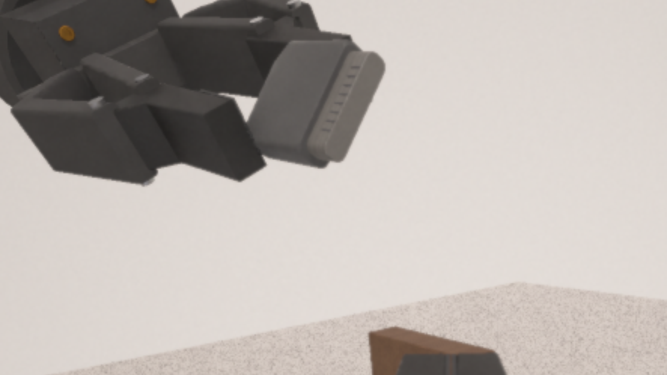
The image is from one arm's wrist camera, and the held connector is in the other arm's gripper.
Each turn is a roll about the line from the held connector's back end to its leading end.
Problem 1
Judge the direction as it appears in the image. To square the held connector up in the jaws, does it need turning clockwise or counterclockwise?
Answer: clockwise

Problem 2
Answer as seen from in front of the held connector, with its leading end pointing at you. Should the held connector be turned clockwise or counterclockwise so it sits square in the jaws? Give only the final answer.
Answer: clockwise

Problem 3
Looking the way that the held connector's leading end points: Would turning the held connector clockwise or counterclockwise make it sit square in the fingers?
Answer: counterclockwise

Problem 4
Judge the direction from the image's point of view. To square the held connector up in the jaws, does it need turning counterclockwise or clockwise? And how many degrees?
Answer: 31.4 degrees clockwise
